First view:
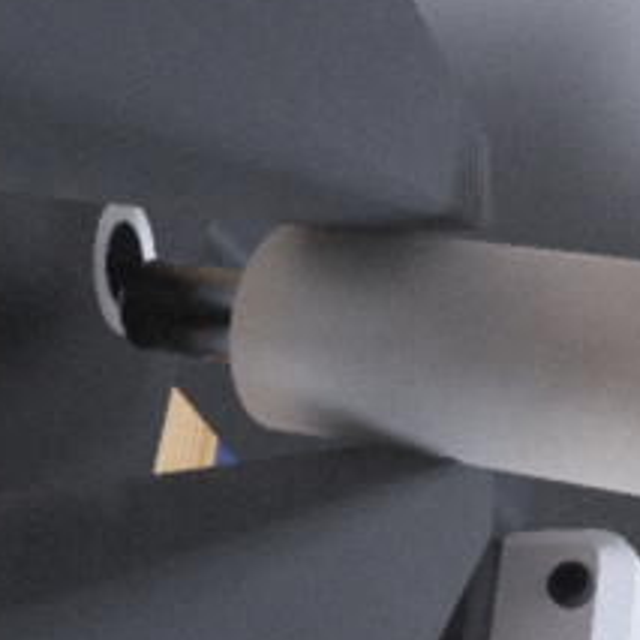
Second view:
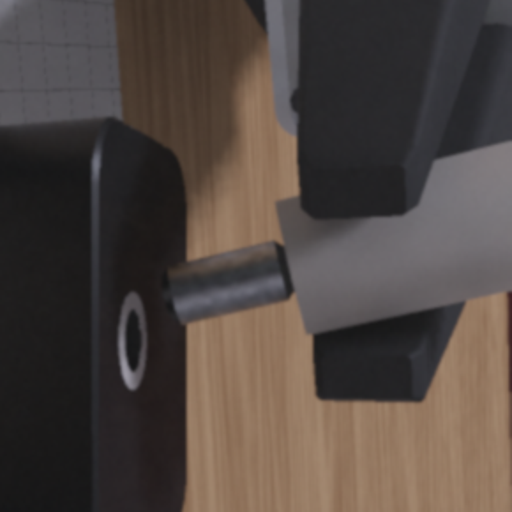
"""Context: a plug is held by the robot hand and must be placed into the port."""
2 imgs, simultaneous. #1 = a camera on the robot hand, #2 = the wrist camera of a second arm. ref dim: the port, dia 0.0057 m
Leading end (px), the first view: (138, 302)
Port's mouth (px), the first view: (124, 265)
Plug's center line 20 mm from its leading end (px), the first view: (425, 345)
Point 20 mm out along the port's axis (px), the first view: (431, 259)
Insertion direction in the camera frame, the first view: [-0.95, 0.01, 0.32]
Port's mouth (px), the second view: (132, 340)
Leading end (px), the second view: (166, 297)
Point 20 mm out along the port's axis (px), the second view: (369, 340)
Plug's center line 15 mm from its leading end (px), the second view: (338, 257)
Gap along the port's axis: 2.6 mm
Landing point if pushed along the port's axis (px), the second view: (138, 298)
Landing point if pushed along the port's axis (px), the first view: (99, 303)
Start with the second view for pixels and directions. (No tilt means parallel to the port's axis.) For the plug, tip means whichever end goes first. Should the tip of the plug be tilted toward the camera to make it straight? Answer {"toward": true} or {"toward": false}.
{"toward": false}
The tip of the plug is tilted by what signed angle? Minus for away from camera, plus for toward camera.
+7°
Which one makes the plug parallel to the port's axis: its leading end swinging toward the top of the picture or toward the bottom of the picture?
Up
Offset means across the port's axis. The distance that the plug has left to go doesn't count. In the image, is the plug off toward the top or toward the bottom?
Top
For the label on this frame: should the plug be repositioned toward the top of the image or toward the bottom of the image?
Bottom
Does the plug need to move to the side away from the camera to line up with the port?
No
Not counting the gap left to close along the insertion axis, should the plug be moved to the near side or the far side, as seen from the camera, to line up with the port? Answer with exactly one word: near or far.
near
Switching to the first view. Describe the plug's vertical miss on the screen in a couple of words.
Too far down
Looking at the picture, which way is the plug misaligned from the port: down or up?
Down
